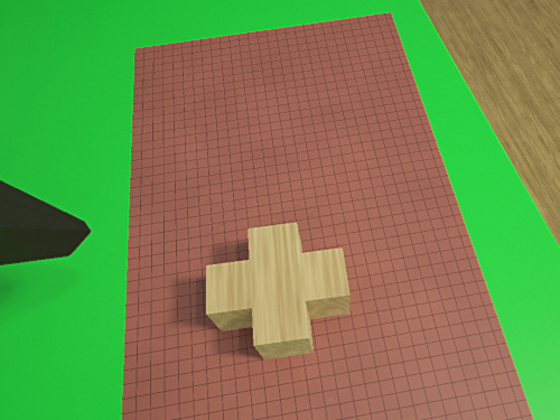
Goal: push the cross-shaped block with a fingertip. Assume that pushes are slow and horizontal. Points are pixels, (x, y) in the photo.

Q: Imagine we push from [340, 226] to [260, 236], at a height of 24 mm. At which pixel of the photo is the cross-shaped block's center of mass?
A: [280, 290]

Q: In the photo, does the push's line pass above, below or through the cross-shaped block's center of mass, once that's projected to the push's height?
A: Above it

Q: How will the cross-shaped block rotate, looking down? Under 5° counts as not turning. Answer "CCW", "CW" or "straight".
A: CCW
